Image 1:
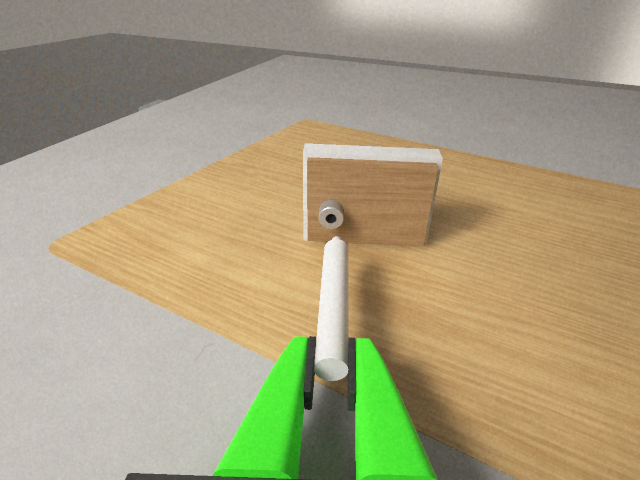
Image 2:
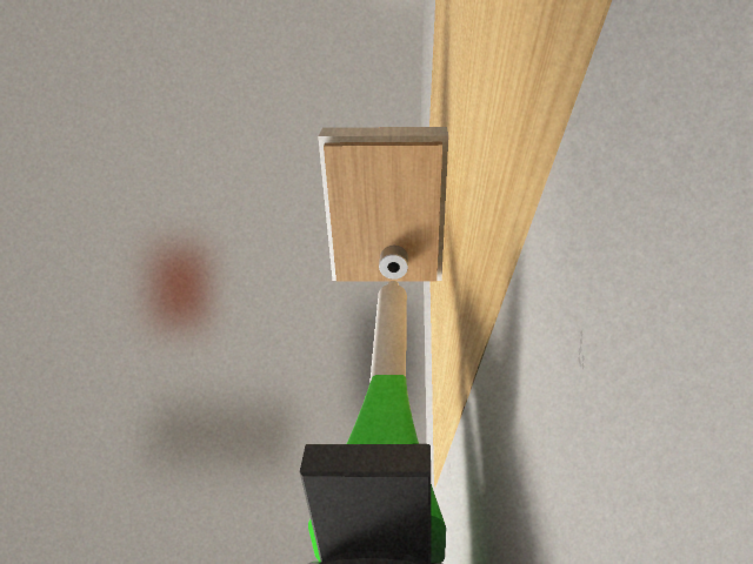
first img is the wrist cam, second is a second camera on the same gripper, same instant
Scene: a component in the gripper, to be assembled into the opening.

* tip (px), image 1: (336, 240)
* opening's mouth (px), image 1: (331, 218)
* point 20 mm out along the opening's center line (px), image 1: (329, 240)
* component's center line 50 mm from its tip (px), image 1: (333, 313)
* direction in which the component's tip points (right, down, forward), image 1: [0.03, -0.56, 0.83]
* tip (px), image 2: (393, 285)
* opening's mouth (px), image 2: (393, 267)
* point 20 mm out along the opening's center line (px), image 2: (392, 293)
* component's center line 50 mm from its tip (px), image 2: (388, 371)
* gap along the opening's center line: 19 mm
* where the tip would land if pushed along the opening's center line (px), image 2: (394, 260)
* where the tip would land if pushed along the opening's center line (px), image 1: (337, 219)

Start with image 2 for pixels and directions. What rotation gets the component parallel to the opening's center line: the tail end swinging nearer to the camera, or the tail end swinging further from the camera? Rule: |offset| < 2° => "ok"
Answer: ok

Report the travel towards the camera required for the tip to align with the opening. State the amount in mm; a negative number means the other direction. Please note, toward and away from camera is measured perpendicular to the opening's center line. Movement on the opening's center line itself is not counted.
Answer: -3

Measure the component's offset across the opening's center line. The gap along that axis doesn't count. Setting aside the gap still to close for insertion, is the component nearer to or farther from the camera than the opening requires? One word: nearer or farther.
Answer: nearer

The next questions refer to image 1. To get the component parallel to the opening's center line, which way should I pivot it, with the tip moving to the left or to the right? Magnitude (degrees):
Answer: 0.0°
